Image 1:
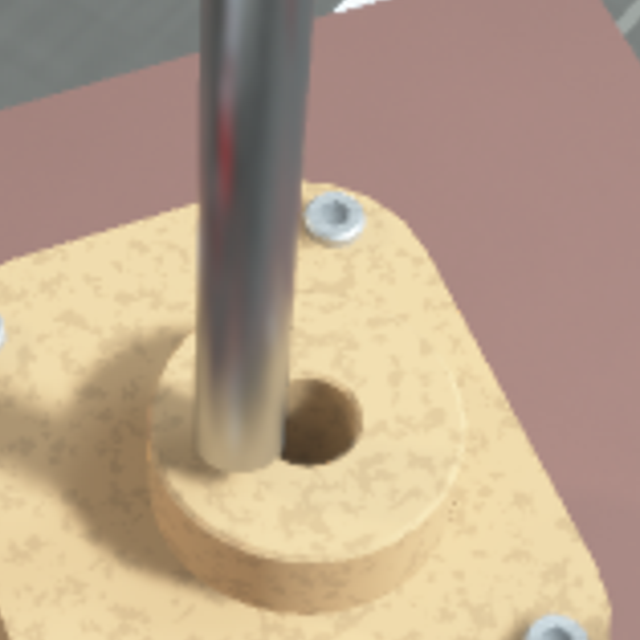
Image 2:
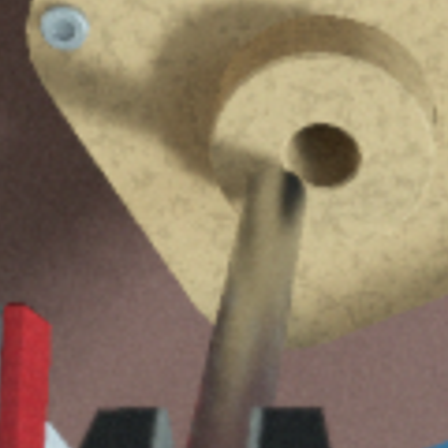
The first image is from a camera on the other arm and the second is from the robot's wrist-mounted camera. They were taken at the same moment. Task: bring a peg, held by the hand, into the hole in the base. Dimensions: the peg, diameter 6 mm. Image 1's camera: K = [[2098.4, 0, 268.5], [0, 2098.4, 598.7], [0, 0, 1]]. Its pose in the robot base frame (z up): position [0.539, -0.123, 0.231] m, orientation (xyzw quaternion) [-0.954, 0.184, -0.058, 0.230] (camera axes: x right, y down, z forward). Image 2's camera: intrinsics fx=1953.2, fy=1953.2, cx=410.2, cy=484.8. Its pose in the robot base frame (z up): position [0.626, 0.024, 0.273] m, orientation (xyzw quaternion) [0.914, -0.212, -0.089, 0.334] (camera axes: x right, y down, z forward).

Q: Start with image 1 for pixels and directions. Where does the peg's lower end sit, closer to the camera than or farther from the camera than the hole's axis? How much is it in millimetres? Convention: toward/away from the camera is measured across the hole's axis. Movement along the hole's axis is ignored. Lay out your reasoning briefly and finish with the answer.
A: Image 1: tip at (238, 444), hole at (306, 419)
Image 2: tip at (276, 194), hole at (321, 157)
Let g be the gap along the axis, d the offset away from image 1's camera, and s the offset to the right in image 1
s ≈ -4.4 mm
In image 1 it looks -2.0 mm out along the axis: 0.54 g + 0.84 d + 0.02 s = -2.0
In image 2 it looks 3.9 mm out along the axis: 0.52 g - 0.85 d - 0.13 s = 3.9
Solving: g = 1.3 mm, d = -3.1 mm
So: closer, 3.1 mm
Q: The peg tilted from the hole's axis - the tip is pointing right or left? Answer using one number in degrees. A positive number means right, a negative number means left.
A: 0
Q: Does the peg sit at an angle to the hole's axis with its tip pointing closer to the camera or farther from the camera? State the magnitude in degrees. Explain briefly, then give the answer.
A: If it were straight, the peg would be seen about 32° from end-on
It's seen about 40° from end-on
Its back end leans 40 - 32 = 8° farther from the camera, so its tip points closer to the camera
So: closer, 8°
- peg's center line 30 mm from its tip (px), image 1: (254, 83)
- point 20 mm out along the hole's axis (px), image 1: (321, 234)
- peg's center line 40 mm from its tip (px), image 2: (236, 399)
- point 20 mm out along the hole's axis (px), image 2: (308, 277)
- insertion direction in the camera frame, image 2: [0.02, -0.65, 0.76]
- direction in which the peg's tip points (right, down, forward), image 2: [0.02, -0.52, 0.85]
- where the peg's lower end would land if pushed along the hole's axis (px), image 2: (277, 186)
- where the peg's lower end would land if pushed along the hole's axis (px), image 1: (238, 455)
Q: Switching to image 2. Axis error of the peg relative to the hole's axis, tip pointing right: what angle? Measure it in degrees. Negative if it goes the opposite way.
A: 1
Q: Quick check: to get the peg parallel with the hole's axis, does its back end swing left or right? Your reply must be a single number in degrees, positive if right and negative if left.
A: 1
